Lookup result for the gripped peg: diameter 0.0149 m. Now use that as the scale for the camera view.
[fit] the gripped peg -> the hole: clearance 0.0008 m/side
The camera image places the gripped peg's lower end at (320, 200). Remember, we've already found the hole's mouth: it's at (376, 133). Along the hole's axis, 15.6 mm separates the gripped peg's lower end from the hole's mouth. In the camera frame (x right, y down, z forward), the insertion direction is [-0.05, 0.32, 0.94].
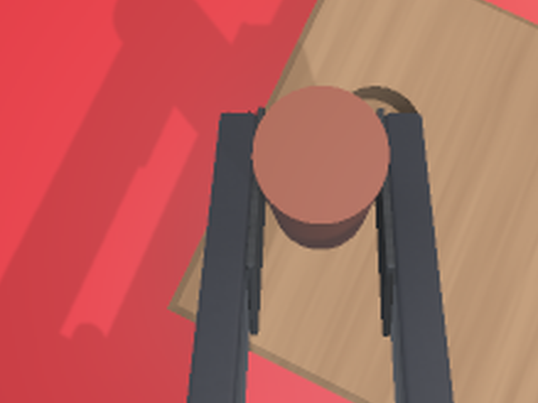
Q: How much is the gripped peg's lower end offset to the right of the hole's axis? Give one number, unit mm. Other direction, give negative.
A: -11
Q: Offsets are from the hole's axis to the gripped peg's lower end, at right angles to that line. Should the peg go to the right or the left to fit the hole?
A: It should go to the right.
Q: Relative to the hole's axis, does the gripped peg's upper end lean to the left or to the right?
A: Left
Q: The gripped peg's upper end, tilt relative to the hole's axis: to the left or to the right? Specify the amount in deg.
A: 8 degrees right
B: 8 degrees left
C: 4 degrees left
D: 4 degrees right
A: C
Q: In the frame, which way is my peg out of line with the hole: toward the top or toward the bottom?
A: bottom
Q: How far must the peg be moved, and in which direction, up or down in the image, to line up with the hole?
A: 13 mm up
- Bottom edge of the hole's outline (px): (377, 181)
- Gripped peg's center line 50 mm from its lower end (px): (320, 154)
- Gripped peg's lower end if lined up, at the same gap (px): (387, 118)
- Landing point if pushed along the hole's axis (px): (314, 208)
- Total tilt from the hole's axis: 4 degrees
